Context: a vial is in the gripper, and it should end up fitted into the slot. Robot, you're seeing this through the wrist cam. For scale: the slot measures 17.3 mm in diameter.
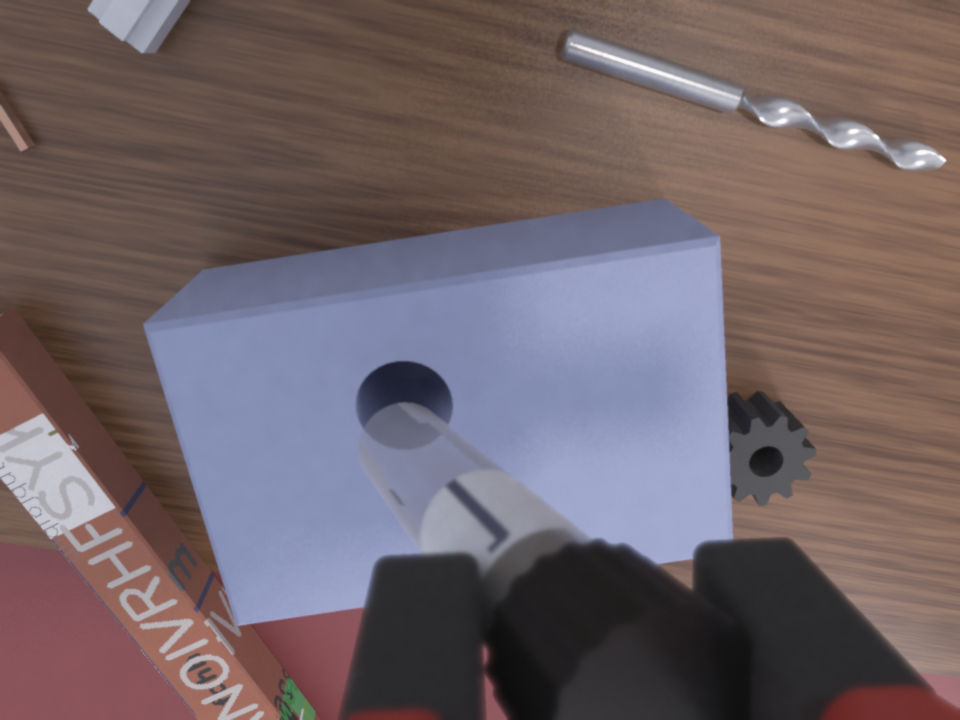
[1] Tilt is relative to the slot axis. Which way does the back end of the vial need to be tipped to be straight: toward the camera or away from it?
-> The back end needs to be tipped away from the camera.
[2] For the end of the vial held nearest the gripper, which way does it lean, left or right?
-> right
